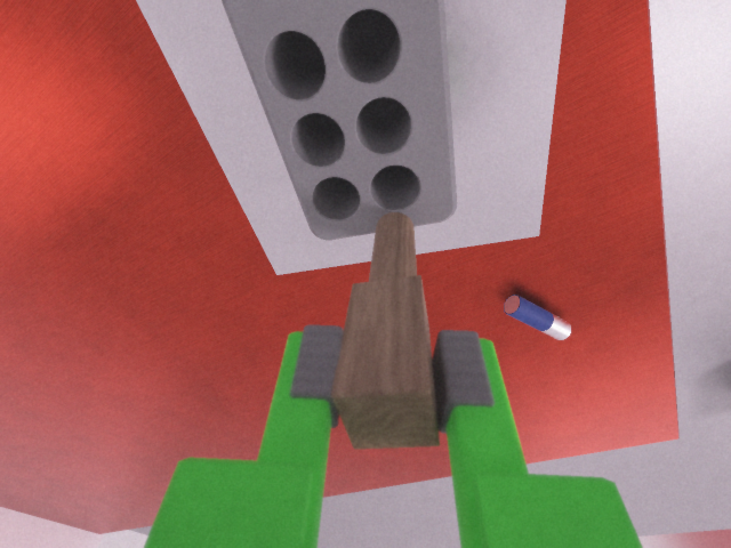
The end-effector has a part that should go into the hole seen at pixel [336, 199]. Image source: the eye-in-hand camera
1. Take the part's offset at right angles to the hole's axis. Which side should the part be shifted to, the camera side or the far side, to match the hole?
The camera side, 9.8 mm.
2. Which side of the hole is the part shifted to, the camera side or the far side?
The far side, 9.8 mm.
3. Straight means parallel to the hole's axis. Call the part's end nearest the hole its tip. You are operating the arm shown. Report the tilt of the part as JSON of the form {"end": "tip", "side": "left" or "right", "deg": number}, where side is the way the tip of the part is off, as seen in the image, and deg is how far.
{"end": "tip", "side": "right", "deg": 3}
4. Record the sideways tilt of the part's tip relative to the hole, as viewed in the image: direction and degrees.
Right, 3°
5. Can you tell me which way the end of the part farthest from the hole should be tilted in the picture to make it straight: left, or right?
Right
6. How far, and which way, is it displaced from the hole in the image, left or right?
22.8 mm right
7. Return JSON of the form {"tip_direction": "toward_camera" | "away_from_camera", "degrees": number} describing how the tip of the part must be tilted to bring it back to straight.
{"tip_direction": "toward_camera", "degrees": 6}
